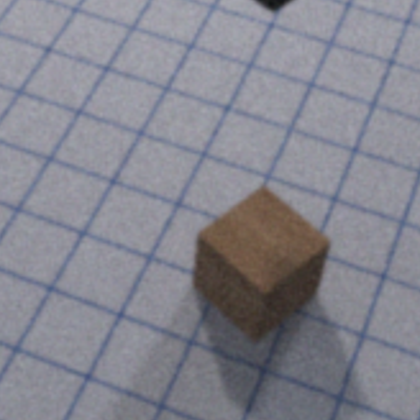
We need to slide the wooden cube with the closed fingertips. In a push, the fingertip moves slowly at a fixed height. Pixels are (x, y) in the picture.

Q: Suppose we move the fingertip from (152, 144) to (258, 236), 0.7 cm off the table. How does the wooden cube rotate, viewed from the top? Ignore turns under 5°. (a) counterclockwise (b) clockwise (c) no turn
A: b
